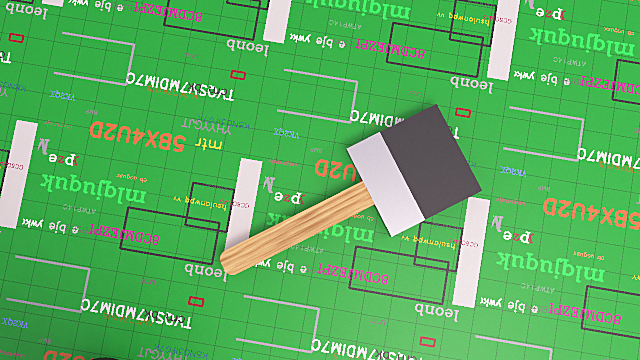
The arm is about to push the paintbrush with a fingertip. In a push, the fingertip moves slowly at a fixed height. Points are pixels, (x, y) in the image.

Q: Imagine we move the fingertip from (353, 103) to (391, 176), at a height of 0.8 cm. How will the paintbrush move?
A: It slides, and turns clockwise by about 20° (seen from above).
